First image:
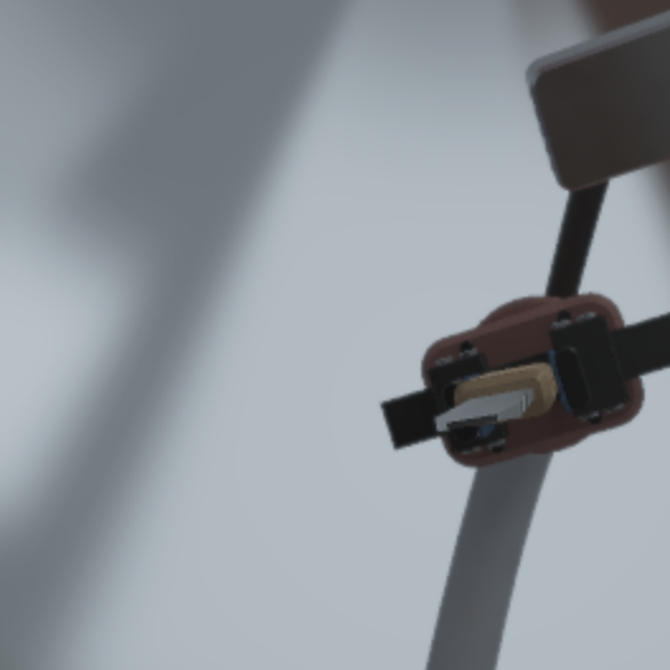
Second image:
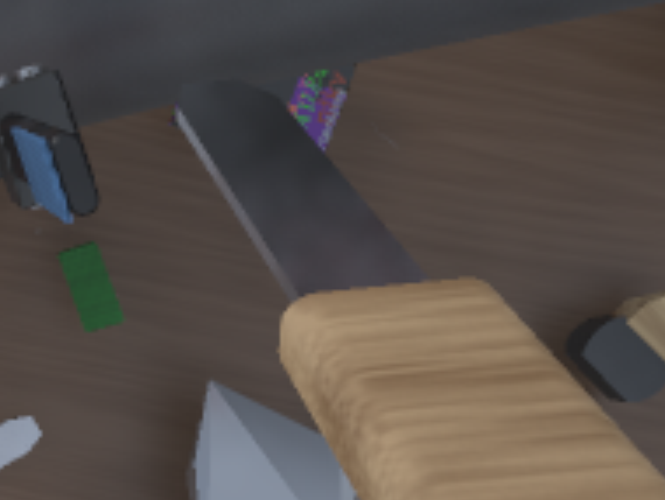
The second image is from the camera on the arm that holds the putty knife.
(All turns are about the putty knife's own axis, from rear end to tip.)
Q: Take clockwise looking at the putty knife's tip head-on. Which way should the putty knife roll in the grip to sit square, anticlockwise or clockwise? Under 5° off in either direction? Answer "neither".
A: anticlockwise
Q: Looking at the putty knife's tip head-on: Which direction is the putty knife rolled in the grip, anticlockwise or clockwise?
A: clockwise
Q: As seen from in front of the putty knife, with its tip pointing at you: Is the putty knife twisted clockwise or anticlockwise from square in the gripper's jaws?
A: clockwise
